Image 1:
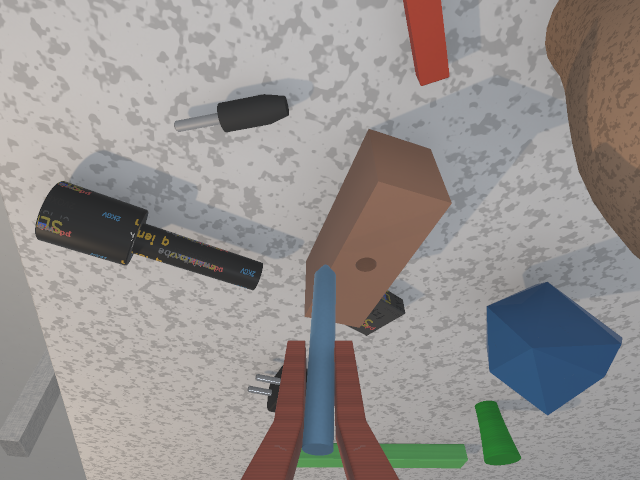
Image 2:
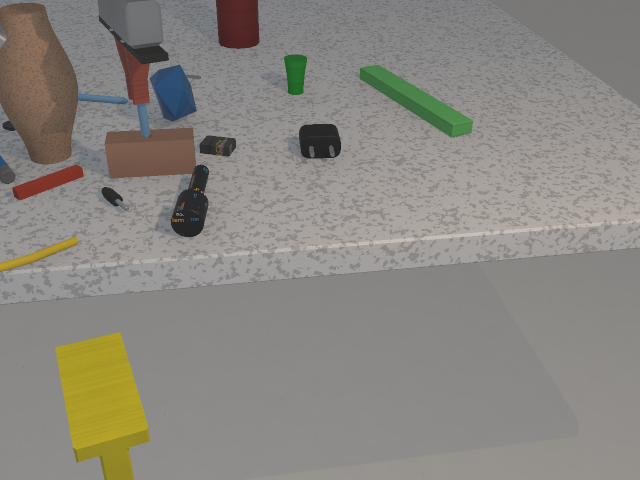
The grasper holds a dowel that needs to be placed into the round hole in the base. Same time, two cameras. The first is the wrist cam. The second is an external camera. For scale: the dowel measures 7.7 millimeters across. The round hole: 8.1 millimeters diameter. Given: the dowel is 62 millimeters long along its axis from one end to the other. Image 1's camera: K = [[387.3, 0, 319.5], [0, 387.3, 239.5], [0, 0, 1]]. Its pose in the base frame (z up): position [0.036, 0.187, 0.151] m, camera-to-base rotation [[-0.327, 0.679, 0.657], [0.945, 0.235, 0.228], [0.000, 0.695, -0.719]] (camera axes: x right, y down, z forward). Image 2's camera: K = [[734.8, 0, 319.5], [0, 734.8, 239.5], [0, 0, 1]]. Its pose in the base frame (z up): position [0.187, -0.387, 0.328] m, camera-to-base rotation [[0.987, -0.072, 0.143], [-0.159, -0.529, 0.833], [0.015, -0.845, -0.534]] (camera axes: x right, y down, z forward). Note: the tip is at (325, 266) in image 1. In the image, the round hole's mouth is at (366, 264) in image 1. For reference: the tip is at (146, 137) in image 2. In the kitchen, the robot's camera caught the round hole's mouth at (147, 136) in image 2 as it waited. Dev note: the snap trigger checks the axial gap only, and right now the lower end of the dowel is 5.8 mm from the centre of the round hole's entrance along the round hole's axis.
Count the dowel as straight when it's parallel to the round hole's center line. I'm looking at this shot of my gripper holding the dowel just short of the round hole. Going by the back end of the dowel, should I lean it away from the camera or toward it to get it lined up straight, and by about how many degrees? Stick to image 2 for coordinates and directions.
Away from the camera, 3°
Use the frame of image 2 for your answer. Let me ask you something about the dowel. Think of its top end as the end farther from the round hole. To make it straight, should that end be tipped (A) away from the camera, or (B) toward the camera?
A
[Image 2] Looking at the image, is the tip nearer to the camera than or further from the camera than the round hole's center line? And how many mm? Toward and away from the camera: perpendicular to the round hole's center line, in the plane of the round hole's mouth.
16.5 mm nearer
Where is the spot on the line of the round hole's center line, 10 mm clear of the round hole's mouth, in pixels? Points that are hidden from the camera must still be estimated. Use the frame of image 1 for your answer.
(368, 285)
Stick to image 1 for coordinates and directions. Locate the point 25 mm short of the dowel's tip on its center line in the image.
(323, 323)
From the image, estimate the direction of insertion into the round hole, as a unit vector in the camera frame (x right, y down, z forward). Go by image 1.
[0.00, -0.70, 0.72]
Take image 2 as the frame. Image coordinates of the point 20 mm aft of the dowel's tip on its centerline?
(143, 117)
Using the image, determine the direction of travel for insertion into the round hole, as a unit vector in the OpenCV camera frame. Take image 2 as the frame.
[-0.02, 0.85, 0.53]
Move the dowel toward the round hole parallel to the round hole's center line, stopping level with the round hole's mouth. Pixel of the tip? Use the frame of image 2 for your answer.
(147, 144)
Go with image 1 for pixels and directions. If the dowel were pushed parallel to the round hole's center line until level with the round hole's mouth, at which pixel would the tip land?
(325, 255)
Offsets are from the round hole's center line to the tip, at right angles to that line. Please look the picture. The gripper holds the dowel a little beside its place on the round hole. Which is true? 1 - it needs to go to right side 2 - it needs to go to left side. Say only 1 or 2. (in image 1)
1
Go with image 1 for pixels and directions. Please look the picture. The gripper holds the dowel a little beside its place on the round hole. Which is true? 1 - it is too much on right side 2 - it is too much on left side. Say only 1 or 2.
2
